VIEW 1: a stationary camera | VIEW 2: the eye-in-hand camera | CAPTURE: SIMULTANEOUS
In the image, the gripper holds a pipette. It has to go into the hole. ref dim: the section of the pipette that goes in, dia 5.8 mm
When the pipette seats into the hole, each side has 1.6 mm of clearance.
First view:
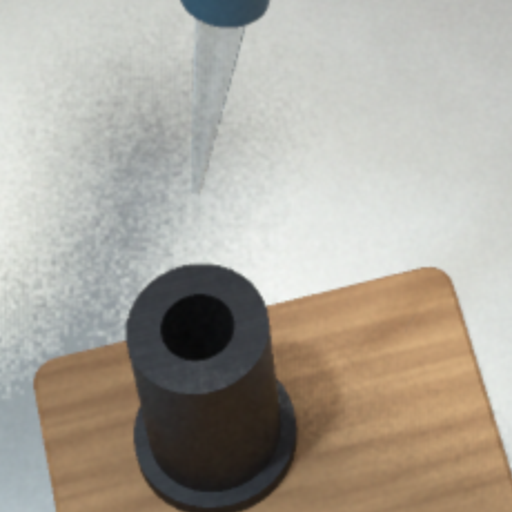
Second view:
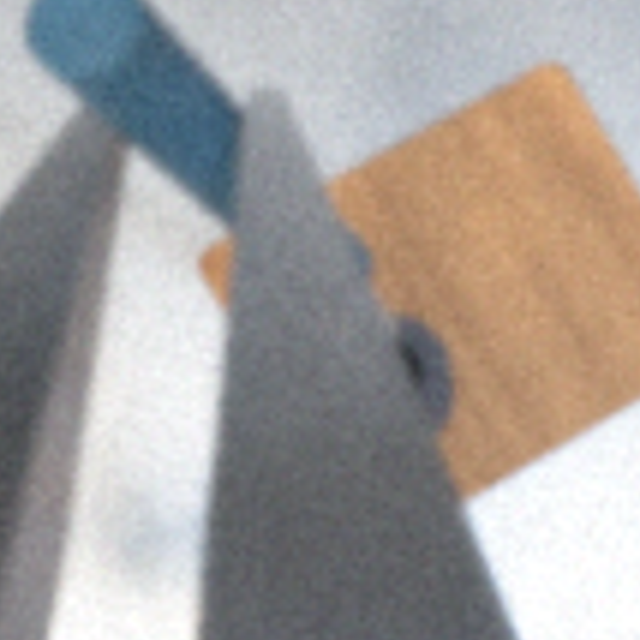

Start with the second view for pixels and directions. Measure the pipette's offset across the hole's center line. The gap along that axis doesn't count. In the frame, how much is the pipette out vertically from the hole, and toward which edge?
2 mm, toward the top edge
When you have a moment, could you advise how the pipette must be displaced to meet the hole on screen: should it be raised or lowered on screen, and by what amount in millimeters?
Lowered, 2 mm
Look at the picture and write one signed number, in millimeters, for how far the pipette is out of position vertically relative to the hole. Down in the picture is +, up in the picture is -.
-2 mm
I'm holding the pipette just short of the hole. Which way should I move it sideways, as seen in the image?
Right.
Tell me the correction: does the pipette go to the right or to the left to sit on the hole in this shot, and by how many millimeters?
To the right, 1 millimeter
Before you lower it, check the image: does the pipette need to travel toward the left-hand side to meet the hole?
No
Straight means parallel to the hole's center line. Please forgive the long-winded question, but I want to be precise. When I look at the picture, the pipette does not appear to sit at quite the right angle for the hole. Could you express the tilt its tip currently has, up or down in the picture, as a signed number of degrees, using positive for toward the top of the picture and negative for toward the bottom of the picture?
-6°
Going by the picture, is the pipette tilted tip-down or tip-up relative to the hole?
tip-down
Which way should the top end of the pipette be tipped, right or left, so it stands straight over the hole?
It should be tipped right.
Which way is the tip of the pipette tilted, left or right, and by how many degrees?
Right, 14 degrees
